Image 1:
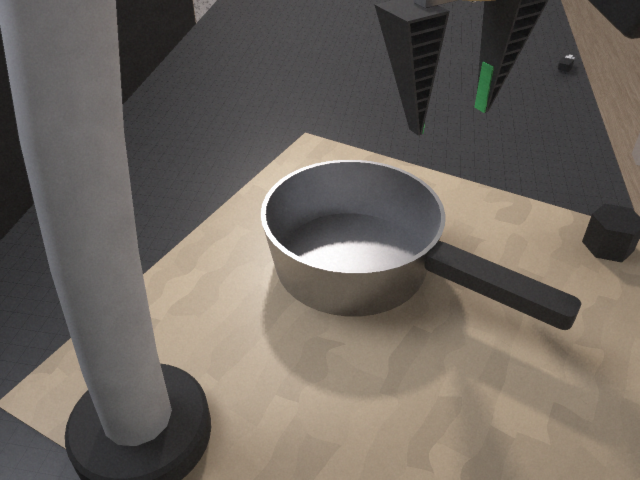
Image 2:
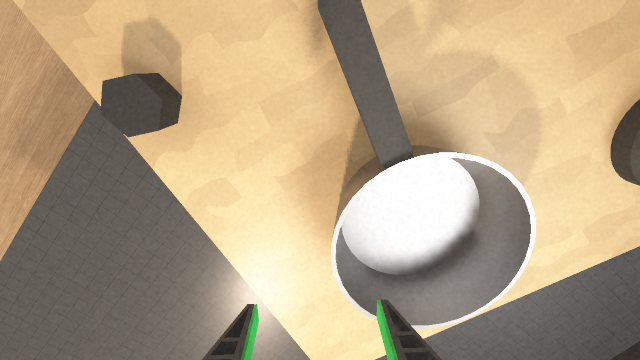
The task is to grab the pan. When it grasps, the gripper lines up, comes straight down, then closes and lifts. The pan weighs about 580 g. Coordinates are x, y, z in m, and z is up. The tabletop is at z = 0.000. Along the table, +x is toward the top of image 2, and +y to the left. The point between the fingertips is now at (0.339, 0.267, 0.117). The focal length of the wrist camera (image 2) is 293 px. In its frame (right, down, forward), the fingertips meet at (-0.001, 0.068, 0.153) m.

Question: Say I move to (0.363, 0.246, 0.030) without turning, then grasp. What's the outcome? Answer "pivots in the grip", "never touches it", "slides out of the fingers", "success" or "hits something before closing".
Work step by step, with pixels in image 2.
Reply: Open fingertips: (302, 200) and (382, 198)
Their height above the table: 0.030 m
Way in: clear.
The fingers overlap it by 0.026 m from their tips.
Width at the pads: 0.014 m
Once gripped, the pads press on it about 25° from head-on.
Weight: about 580 g
Center of mass: (413, 220), 0.066 m horizontally from the middle of where it's gripped
That's more twist than the pads can resist.
Answer: pivots in the grip

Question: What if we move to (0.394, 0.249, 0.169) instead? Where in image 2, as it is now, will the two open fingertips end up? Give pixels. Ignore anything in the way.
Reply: (278, 300) and (488, 293)

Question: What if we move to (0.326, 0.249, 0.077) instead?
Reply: (298, 279) and (391, 276)

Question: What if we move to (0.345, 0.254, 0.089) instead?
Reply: (288, 268) and (390, 265)

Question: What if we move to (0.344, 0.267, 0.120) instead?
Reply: (256, 308) and (378, 304)
